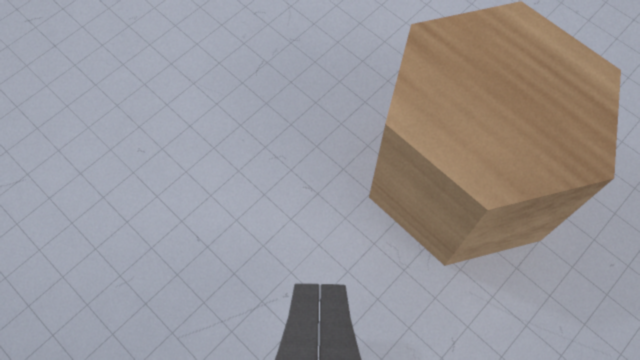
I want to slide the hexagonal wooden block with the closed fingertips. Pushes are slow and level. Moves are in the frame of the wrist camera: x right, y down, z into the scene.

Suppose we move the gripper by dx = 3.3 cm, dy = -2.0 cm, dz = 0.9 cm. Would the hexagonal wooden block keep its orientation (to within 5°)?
No.
